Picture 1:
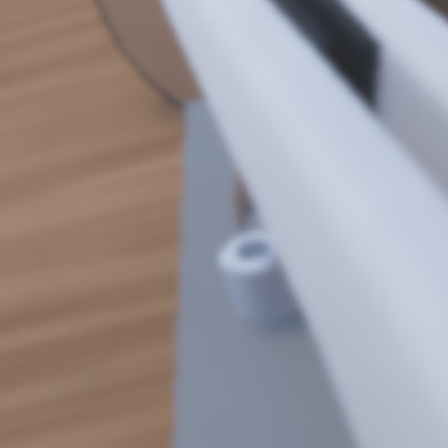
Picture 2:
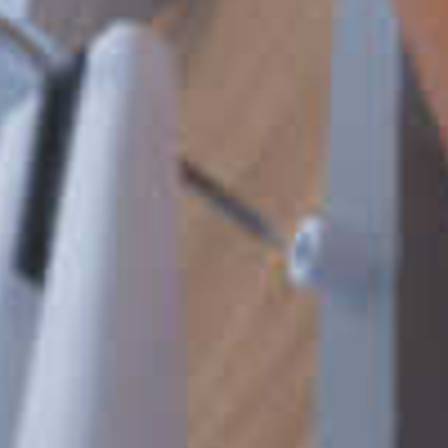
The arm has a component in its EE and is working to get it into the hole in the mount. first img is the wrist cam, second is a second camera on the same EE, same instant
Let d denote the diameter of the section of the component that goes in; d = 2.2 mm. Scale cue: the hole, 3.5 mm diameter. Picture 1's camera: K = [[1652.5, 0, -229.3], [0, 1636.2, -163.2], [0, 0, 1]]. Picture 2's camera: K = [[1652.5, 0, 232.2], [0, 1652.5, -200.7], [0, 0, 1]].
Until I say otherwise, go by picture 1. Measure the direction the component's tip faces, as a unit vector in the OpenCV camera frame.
[-0.01, 0.97, 0.25]

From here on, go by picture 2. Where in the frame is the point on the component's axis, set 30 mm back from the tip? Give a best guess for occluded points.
(49, 68)

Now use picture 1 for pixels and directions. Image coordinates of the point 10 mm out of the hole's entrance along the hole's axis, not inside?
(221, 161)

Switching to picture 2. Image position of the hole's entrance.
(302, 249)

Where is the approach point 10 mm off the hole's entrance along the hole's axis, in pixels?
(205, 219)

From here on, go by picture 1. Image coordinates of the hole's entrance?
(252, 249)

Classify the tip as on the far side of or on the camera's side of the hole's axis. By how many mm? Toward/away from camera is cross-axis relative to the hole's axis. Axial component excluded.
0 mm

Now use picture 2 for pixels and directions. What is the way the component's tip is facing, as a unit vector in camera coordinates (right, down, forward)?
[0.71, 0.62, 0.33]

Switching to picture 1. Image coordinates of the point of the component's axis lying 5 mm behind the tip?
(246, 188)

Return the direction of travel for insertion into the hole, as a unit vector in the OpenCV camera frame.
[0.37, 0.90, 0.24]

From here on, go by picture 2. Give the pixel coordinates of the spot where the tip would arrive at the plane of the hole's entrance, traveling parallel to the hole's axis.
(300, 252)

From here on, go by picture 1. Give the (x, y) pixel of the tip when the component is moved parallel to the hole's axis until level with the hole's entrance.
(247, 250)

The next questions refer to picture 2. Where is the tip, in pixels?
(283, 247)

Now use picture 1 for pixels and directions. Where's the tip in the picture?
(242, 235)

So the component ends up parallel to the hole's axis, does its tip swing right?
Yes

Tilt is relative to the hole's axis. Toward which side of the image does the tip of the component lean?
Left

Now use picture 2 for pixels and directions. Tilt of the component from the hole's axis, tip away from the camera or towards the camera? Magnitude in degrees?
Away, 14°

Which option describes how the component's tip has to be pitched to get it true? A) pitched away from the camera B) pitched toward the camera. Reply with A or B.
B
